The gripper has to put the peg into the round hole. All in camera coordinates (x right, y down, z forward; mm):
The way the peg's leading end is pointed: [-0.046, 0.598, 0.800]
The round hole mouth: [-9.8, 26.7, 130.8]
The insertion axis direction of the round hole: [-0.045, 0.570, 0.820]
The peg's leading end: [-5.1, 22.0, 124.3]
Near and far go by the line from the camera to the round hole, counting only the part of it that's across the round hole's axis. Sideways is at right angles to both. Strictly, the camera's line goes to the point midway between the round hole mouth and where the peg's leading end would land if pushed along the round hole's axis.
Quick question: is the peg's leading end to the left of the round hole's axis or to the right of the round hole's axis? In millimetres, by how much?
right, 4.3 mm

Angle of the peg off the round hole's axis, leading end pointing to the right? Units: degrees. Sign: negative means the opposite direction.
0

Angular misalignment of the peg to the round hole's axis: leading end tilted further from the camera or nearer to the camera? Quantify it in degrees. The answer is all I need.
nearer, 2°
